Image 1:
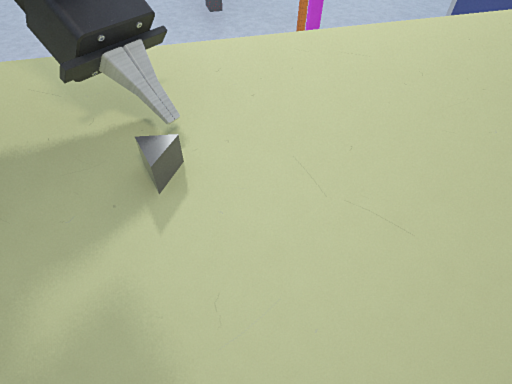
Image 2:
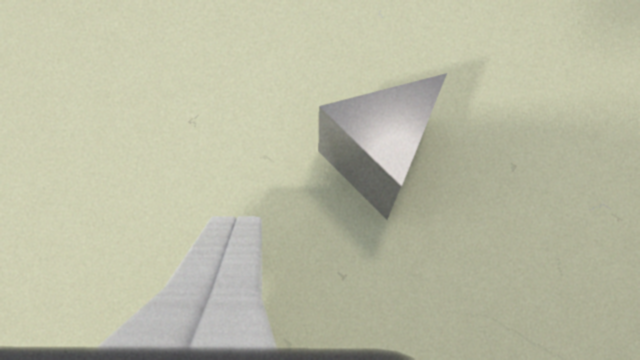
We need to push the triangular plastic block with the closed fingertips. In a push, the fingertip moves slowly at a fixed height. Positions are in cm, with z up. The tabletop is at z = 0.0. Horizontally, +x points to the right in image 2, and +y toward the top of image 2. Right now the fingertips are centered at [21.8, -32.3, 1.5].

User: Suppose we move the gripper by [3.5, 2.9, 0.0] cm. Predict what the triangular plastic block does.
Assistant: It slides, and turns clockwise by about 20° (seen from above).

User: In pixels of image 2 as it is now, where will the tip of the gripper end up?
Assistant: [362, 128]

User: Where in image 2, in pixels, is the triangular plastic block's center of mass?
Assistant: [383, 142]

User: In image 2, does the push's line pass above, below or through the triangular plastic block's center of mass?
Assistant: Above it

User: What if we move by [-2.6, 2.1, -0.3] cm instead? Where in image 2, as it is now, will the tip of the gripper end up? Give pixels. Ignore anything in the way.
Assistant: [153, 157]
